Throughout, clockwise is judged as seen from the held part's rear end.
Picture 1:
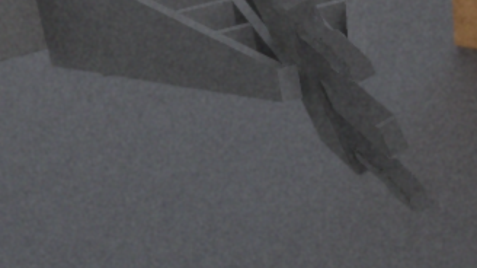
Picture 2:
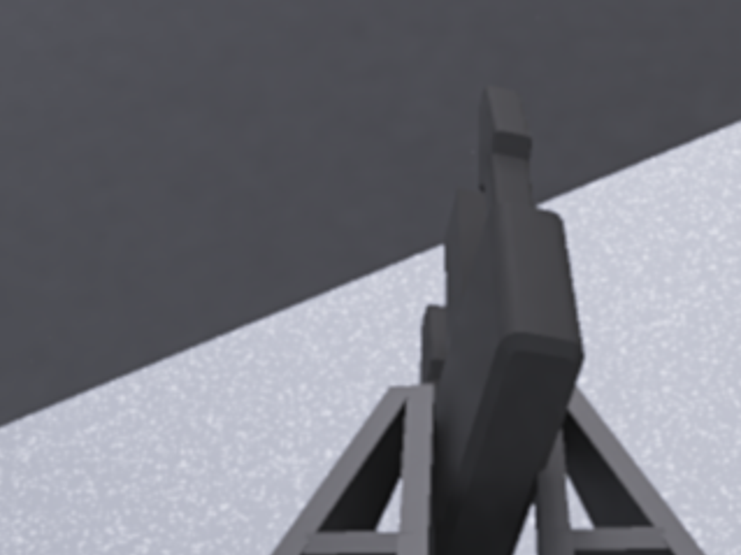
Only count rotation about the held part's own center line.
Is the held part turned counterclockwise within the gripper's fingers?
no

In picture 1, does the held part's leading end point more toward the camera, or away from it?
toward
